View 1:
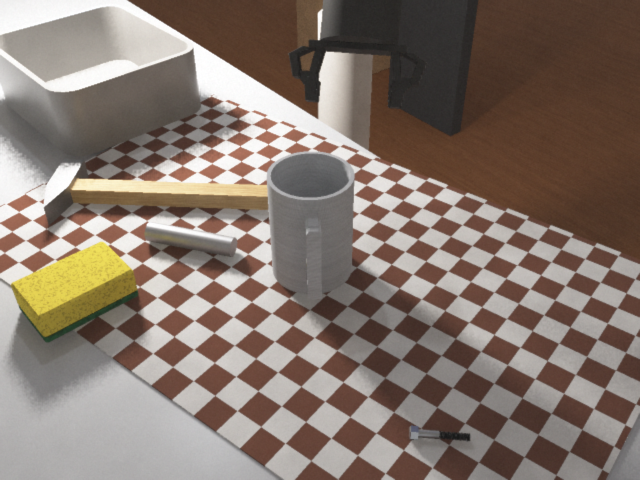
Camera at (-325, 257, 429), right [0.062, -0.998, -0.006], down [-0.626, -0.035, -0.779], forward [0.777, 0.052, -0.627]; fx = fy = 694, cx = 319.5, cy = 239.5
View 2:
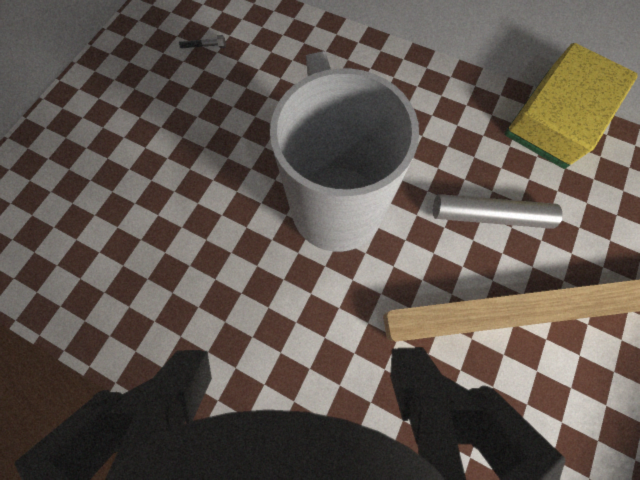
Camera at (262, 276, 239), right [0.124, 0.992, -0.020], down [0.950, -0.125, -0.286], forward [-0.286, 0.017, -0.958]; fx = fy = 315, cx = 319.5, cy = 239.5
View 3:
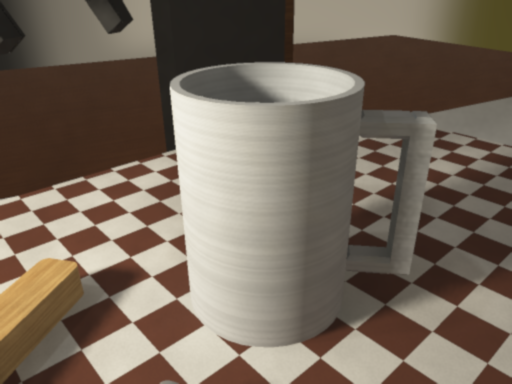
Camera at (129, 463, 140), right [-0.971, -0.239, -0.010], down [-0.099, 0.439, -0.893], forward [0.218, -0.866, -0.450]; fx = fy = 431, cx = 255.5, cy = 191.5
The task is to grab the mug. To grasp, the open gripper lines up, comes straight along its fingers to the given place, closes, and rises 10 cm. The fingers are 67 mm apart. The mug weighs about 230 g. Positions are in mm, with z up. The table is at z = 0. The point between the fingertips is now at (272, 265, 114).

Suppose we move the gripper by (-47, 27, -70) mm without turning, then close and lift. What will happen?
The fingers miss it, and close on air.
